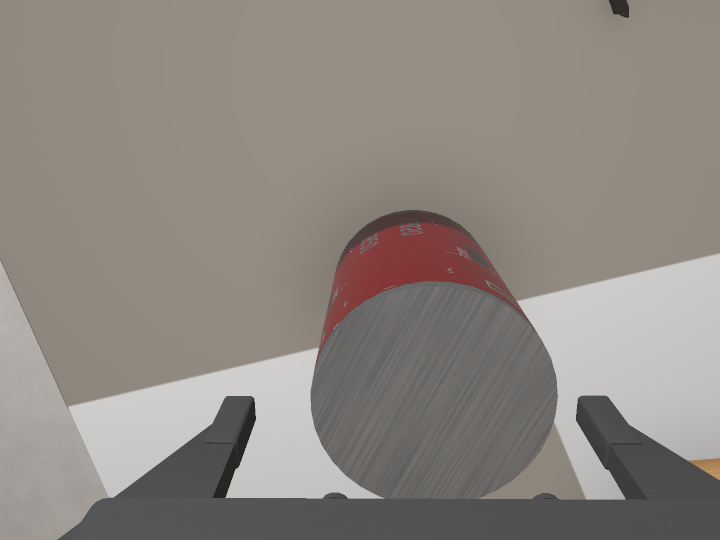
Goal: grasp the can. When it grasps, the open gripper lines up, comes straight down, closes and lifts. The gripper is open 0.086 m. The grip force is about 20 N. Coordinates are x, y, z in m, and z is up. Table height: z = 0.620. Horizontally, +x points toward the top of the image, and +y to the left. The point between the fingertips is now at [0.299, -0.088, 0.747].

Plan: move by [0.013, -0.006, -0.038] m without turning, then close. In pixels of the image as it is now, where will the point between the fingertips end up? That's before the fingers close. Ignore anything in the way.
[425, 313]

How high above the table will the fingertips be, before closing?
0.089 m

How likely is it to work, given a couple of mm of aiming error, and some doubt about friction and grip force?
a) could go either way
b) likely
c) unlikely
a
